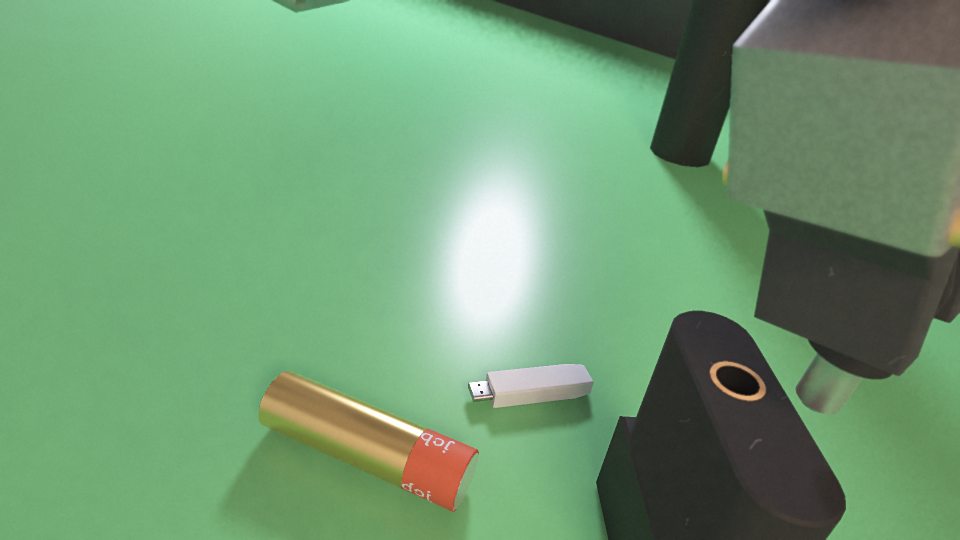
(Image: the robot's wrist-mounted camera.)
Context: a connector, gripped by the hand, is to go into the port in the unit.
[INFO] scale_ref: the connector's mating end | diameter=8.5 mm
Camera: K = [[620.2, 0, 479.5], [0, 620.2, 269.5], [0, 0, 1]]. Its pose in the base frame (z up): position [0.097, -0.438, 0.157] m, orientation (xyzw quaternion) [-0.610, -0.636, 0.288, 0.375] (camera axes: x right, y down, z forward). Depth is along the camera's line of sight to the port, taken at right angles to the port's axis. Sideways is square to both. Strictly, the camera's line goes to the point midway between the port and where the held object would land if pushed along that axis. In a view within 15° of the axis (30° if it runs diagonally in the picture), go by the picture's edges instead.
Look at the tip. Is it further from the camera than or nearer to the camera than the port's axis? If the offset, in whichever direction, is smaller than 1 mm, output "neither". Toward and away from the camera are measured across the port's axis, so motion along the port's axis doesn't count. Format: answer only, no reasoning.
nearer
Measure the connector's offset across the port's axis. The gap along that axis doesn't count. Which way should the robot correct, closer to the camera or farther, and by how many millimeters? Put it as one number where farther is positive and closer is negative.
+3.2 mm
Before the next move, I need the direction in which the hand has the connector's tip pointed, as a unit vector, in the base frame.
[-0.02, -0.02, -1.00]
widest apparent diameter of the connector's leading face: 35 px
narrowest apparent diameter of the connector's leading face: 17 px
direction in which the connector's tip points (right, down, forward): [-0.14, 0.81, 0.57]
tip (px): (815, 402)
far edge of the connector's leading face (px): (818, 394)
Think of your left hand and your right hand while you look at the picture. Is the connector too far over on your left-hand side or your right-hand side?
It's too far over on the right-hand side.
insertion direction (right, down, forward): [-0.13, 0.82, 0.55]
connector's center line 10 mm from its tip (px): (839, 365)
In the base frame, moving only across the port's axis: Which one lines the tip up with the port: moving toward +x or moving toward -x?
-x
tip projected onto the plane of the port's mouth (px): (801, 424)
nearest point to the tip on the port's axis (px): (748, 358)
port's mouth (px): (737, 380)
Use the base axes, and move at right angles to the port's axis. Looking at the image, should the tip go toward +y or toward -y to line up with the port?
-y
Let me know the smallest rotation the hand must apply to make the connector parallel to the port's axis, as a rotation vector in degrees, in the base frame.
[1, -1, 0]
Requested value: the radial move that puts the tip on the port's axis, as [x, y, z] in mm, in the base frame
[-11.6, -9.0, 0.0]
